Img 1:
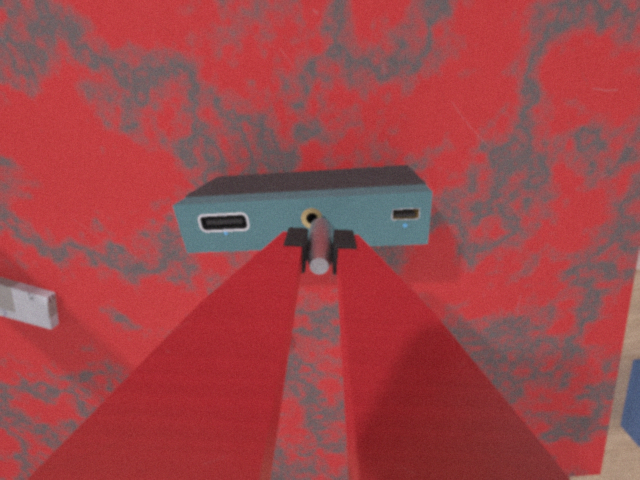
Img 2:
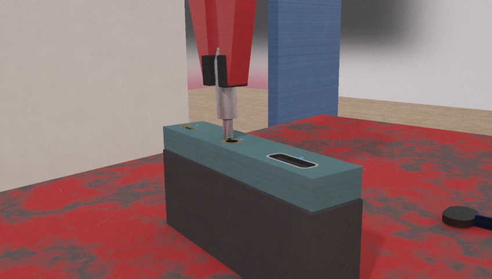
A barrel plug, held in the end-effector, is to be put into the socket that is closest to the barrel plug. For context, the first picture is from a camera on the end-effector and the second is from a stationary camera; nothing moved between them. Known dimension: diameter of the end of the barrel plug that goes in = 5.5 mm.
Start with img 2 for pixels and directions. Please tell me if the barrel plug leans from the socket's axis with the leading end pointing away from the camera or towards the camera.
Towards
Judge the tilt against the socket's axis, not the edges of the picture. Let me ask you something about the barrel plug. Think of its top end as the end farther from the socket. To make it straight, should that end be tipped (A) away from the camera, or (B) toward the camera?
B
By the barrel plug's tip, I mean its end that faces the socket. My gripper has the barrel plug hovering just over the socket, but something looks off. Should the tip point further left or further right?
Further left.
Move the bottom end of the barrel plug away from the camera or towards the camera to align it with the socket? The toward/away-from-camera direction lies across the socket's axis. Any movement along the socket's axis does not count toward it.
Towards
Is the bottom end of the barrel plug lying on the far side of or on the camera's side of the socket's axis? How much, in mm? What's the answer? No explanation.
Far side, 4.4 mm
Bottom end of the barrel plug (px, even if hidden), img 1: [321, 219]
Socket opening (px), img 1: [312, 218]
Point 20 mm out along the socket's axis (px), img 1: [307, 235]
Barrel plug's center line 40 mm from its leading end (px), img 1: [319, 258]
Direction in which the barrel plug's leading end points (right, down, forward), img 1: [0.02, -0.42, 0.91]
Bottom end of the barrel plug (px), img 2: [228, 138]
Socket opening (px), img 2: [232, 141]
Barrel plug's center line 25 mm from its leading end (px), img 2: [225, 90]
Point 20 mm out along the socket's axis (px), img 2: [231, 101]
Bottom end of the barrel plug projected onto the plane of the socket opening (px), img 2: [228, 139]
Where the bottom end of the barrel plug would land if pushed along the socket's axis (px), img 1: [321, 219]
